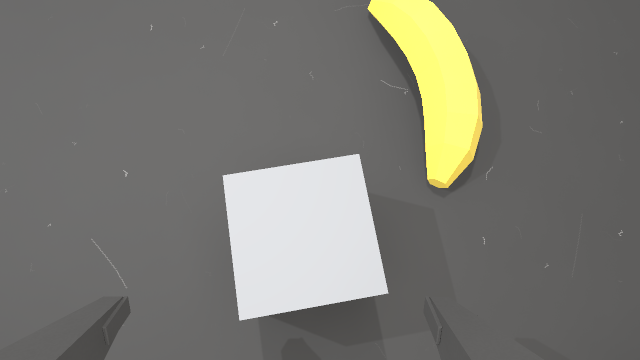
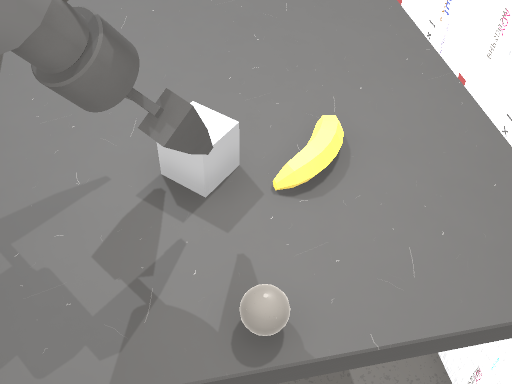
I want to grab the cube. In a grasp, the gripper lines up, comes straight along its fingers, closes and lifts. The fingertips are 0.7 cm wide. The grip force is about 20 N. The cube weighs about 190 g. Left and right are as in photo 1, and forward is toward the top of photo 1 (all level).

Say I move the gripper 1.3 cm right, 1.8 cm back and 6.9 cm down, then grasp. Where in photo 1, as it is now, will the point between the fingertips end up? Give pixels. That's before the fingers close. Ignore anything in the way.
[313, 335]

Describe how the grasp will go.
The fingers miss it, and close on air.

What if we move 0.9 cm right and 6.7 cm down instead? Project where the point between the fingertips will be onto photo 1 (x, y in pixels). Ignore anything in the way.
[305, 299]

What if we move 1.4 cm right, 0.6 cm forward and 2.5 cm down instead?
[316, 285]

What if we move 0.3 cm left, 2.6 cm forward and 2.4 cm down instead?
[278, 238]

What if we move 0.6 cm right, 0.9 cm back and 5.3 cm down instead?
[298, 319]

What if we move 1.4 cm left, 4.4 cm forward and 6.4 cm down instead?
[262, 212]

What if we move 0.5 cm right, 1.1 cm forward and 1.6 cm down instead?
[294, 274]

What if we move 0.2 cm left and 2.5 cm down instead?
[278, 301]
